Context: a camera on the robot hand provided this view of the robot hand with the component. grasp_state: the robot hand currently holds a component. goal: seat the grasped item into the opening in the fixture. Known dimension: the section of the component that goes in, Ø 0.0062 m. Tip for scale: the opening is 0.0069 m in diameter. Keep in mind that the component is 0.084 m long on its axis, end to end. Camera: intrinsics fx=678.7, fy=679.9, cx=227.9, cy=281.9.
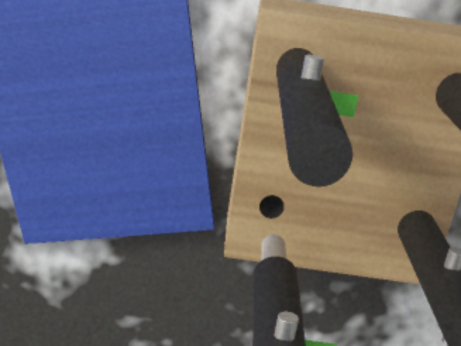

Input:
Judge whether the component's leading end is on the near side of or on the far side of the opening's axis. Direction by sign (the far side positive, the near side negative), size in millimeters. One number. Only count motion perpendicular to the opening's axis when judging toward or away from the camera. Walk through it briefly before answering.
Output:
Leading end at (273, 245), opening at (271, 206)
Gap along the axis ≈ 16.3 mm
Pushed straight in, it lands at (271, 219)
Its miss has a component of 12.7 px to the far side
Scale that way ≈ 3.37 px/mm
Offset = 12.7 / 3.37 = 3.8 mm
=> 3.8
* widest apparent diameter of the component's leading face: 24 px
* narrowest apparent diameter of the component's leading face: 22 px
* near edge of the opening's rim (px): (271, 195)
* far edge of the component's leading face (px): (274, 256)
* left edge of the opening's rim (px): (259, 207)
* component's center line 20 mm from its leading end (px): (275, 282)
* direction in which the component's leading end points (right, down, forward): [0.03, -0.48, 0.88]
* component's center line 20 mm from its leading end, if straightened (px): (275, 282)
